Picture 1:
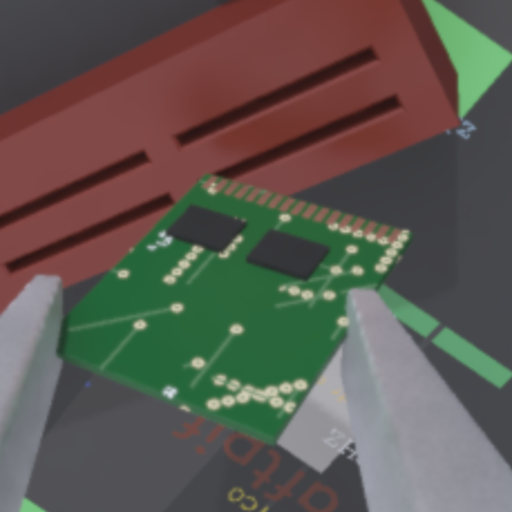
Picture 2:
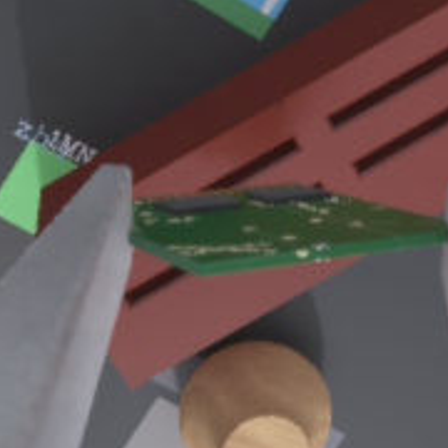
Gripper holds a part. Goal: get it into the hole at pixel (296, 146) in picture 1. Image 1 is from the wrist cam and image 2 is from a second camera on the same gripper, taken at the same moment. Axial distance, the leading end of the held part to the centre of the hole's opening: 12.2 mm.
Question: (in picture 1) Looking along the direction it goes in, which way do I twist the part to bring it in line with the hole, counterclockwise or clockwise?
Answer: Twist it 30° counterclockwise.
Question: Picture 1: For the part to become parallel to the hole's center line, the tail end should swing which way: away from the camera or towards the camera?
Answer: Towards
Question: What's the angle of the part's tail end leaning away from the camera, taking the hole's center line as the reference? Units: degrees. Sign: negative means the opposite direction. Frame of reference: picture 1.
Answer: 15
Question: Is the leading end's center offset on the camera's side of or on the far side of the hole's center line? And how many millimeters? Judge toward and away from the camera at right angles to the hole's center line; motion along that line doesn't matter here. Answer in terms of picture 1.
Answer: 4 mm to the far side
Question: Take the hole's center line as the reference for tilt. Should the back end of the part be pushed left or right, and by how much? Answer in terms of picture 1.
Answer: Right, 16°
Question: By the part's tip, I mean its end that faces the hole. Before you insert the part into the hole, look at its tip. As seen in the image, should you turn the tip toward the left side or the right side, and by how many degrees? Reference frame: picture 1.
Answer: The left side, 16 degrees
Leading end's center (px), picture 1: x=304, y=204
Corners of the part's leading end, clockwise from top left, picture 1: x=206, y=172, x=413, y=232, x=412, y=240, x=206, y=180
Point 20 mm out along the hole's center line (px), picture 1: x=281, y=195
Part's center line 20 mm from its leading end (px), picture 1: x=245, y=276
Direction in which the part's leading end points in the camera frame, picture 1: [0.53, -0.51, 0.68]
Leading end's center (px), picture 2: x=184, y=198
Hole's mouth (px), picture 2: x=197, y=200
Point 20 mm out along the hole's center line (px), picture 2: x=209, y=247
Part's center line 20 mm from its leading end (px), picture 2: x=242, y=217
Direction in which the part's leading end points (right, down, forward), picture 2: [-0.43, -0.03, 0.90]
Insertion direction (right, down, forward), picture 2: [-0.11, -0.23, 0.97]
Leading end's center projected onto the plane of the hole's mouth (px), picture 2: x=178, y=172
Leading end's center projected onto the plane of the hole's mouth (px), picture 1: x=312, y=174
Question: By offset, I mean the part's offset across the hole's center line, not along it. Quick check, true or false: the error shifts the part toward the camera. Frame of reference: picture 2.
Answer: True
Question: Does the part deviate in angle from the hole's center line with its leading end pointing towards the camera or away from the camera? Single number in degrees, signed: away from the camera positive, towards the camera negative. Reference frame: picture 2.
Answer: 7
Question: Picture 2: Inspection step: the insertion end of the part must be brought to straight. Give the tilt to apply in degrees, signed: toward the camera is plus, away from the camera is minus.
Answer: 7°
